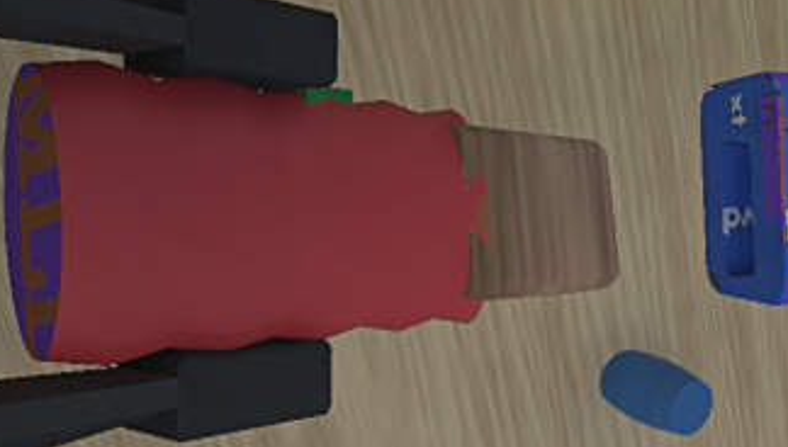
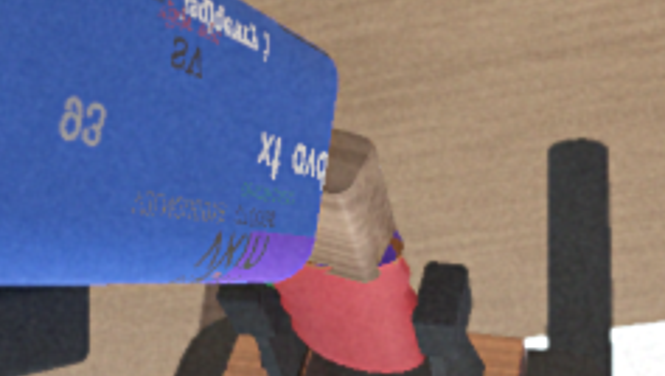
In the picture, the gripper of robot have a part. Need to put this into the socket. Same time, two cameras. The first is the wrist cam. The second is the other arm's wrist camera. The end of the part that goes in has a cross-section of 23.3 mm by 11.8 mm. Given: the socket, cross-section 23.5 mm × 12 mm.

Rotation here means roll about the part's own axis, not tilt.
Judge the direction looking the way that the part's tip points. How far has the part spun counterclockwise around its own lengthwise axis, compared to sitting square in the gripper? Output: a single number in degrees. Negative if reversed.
9
